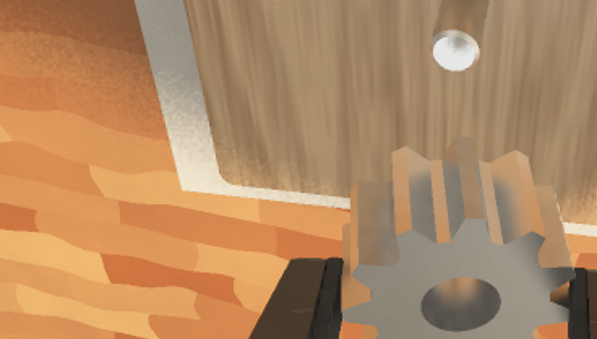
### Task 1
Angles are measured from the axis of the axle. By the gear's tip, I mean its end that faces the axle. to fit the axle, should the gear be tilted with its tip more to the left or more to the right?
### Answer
right
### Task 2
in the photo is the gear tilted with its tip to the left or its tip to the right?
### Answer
left
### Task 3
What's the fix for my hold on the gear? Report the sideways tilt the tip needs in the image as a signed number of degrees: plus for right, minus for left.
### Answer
11°
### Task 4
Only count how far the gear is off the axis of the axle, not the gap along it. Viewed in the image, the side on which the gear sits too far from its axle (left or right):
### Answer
Right
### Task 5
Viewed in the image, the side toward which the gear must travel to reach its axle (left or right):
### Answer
Left
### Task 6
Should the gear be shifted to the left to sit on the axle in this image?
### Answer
Yes
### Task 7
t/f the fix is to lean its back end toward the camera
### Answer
false
